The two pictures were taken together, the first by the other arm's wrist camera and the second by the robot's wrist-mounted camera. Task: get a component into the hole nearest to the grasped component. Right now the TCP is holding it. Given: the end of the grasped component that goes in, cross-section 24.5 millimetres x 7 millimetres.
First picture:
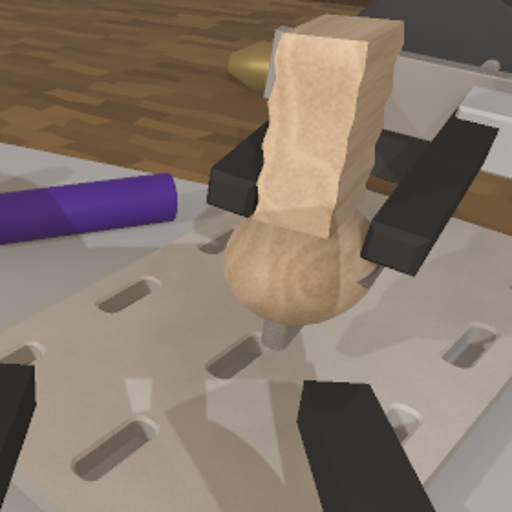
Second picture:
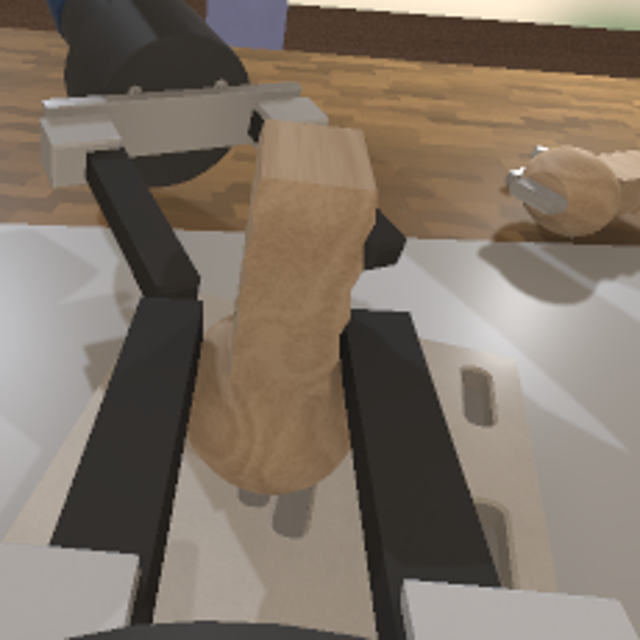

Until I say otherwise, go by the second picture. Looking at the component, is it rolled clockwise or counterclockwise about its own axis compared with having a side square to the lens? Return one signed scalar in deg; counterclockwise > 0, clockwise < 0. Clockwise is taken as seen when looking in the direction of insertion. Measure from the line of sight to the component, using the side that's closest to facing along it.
6
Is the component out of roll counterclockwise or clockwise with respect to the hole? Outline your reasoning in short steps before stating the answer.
Across its tip, its midline runs from (240, 462) to (269, 467)
Matched to the hole, that would run from (241, 460) to (269, 468)
So it's rolled about 10° counterclockwise
Answer: Counterclockwise
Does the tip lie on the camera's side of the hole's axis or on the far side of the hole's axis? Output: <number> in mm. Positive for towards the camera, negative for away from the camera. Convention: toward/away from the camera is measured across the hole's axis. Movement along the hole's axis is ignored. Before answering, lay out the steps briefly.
The second picture: tip at (255, 464), hole at (295, 492)
The first picture: tip at (287, 328), hole at (240, 354)
Let g be the gap along the axis, d the offset away from the second picture's camera, and s the offset to the right in the second picture
s ≈ -10.4 mm
In the second picture it looks 3.6 mm out along the axis: 0.66 g + 0.75 d + 0.03 s = 3.6
In the first picture it looks 9.3 mm out along the axis: 0.79 g - 0.55 d + 0.28 s = 9.3
Solving: g = 11.8 mm, d = -5.2 mm
Answer: 5.2
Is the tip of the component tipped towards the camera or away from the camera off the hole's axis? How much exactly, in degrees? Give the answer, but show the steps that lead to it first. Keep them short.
If it were straight, the component would be seen about 43° from end-on
It's seen about 41° from end-on
Its top leans 43 - 41 = 2° towards the camera, so its tip points away from the camera
Answer: Away, 2°
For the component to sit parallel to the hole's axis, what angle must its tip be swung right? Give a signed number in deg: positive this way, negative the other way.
2
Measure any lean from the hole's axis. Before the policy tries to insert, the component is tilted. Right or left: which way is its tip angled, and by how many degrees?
Left, 2 degrees
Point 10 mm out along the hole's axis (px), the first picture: (245, 327)
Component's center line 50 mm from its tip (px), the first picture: (320, 156)
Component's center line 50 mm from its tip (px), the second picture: (289, 289)
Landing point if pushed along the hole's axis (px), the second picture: (250, 499)
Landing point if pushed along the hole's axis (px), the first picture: (280, 360)
